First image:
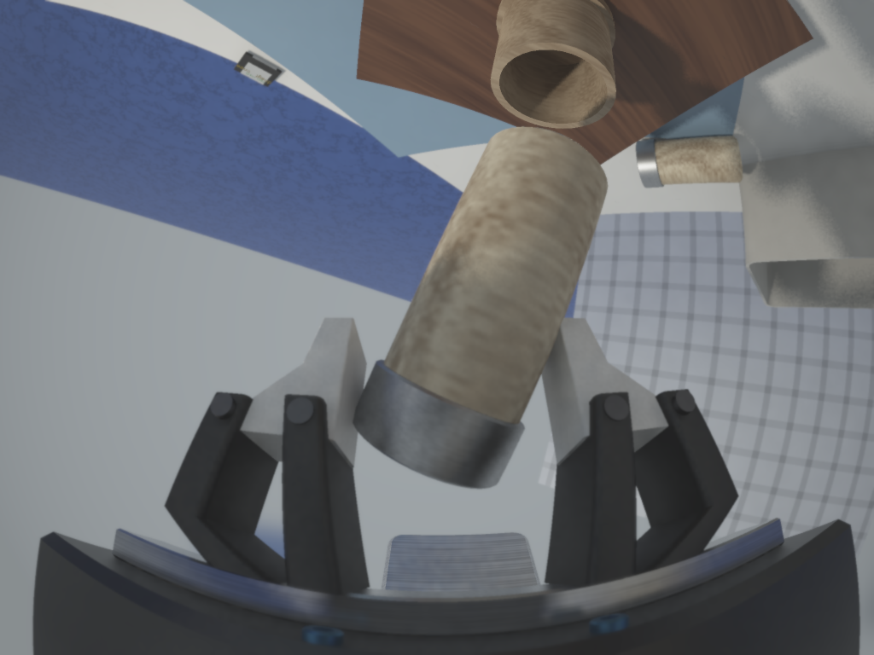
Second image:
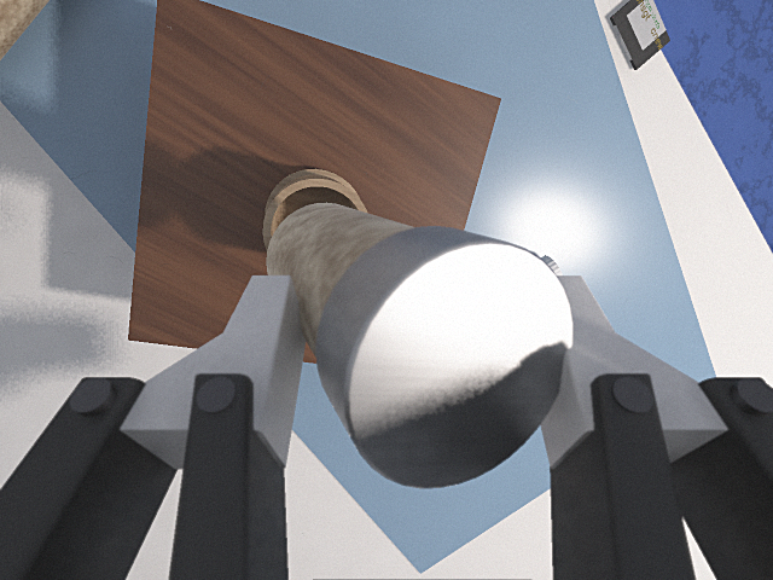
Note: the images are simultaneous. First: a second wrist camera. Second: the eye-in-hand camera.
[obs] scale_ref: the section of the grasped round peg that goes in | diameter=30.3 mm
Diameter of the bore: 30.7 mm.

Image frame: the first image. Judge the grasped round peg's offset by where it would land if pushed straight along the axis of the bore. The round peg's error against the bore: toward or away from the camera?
Toward
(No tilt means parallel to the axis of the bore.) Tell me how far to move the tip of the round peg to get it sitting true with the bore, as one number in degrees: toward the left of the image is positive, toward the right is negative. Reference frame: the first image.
12.4°
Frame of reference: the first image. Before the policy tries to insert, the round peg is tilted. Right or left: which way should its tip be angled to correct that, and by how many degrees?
Left, 12.4 degrees
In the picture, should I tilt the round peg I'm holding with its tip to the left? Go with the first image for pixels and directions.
Yes
